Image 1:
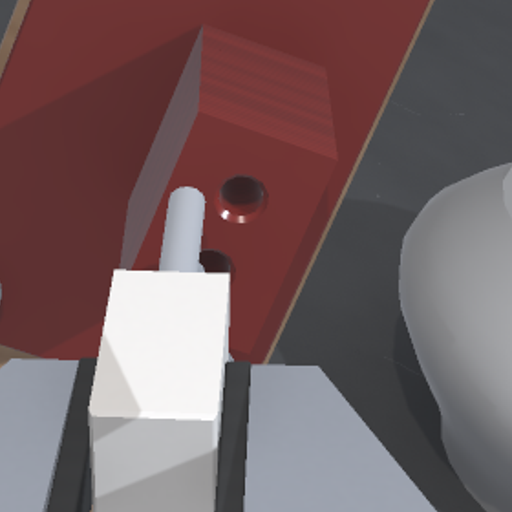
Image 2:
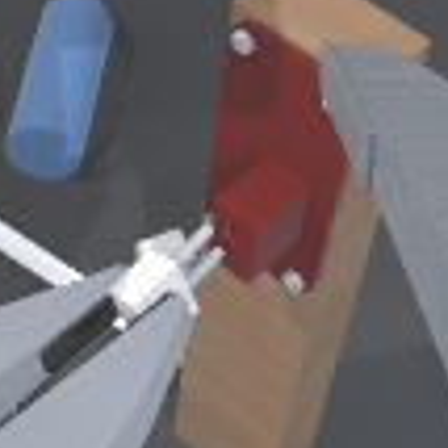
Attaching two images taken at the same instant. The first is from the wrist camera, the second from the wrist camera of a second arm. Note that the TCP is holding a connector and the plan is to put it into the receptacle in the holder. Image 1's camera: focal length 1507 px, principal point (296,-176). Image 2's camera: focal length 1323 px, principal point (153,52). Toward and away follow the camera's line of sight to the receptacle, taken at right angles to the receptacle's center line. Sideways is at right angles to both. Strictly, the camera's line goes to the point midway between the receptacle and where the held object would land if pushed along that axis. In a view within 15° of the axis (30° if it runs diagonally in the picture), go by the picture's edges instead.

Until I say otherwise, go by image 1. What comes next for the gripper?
Swing the connector's back end 3° right and 10° toward the camera, pivoting on its tip. Roll it 21° clockwise, as seen from its back end. Shift the connector 3 mm right and 1 mm away from the camera. Then slide it straight in.
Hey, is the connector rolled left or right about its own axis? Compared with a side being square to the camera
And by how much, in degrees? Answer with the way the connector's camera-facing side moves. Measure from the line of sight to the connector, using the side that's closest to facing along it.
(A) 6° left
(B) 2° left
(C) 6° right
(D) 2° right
A
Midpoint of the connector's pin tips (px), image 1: (187,237)
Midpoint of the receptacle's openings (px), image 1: (224,235)
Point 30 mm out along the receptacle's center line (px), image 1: (221,460)
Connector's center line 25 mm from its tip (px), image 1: (158,465)
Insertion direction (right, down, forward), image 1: [-0.04, -0.27, 0.96]
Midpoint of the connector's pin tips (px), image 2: (214,239)
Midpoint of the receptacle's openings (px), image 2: (231,242)
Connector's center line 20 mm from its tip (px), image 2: (157,297)
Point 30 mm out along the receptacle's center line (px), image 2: (144,319)
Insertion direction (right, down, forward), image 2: [0.68, -0.49, 0.54]
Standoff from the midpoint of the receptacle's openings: 2 mm
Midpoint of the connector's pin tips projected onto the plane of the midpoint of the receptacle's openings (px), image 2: (220,234)
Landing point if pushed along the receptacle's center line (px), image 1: (188,224)
